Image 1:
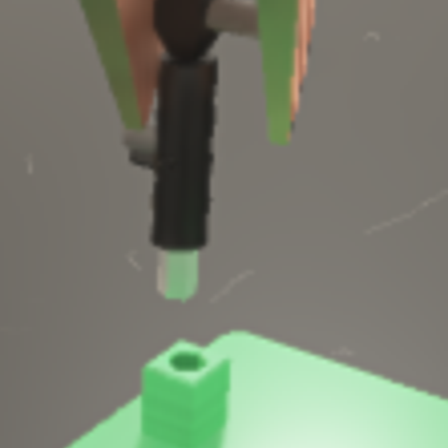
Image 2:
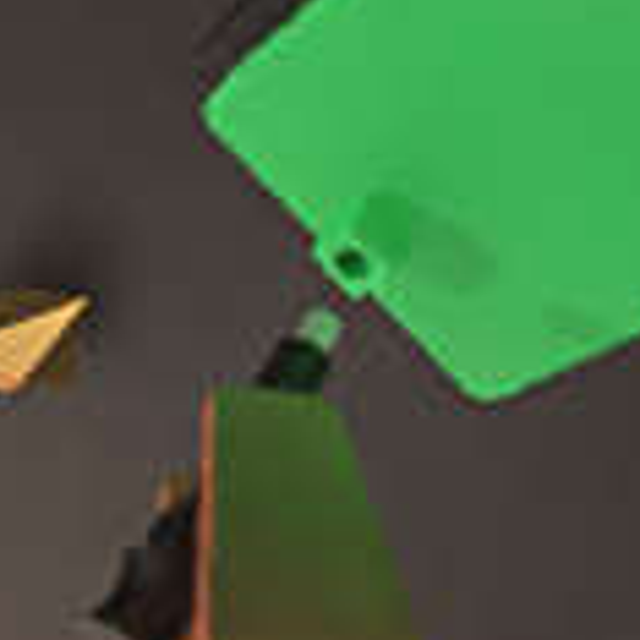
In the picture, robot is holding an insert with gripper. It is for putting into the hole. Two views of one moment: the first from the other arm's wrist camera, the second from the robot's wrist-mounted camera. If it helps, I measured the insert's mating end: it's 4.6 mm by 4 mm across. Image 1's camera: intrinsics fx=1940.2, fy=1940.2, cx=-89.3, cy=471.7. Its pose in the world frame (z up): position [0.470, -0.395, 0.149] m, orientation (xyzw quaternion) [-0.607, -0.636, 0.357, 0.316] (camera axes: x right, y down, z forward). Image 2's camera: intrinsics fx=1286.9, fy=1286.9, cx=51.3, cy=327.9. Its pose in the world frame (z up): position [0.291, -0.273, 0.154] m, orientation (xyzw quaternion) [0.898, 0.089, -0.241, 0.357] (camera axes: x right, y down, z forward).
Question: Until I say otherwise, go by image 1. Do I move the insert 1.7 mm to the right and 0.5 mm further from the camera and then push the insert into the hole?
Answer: Yes. It's already straight, so go ahead.
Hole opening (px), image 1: (187, 361)
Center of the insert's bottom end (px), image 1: (176, 291)
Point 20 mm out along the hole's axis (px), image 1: (195, 212)
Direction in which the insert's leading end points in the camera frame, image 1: [0.03, 0.84, 0.55]
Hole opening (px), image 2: (352, 265)
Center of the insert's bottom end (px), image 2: (324, 323)
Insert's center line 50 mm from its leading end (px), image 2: (135, 633)
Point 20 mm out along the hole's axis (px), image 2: (291, 364)
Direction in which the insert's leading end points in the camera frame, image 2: [0.50, -0.60, 0.63]
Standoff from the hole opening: 9.8 mm
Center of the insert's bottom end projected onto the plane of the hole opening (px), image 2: (353, 276)
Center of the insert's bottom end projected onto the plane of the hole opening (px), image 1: (173, 362)

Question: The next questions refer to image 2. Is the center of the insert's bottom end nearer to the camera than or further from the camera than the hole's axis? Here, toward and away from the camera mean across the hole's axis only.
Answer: Further

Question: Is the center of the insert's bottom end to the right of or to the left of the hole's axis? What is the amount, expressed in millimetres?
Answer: Right, 0.8 mm
